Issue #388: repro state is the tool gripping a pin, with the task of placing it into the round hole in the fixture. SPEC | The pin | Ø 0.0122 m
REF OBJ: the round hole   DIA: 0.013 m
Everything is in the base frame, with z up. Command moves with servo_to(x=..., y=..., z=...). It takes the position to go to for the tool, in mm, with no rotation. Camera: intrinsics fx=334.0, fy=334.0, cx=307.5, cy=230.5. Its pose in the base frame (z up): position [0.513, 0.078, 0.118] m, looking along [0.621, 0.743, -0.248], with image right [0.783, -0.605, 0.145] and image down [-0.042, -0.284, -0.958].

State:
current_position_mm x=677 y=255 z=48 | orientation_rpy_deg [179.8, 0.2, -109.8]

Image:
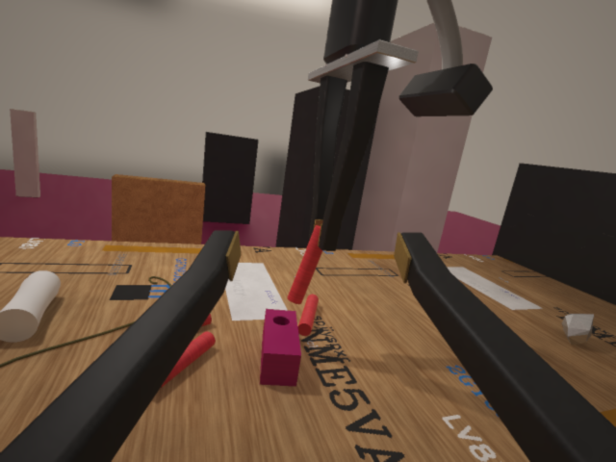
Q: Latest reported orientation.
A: [179.8, 0.2, -109.8]

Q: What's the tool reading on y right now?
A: 255 mm
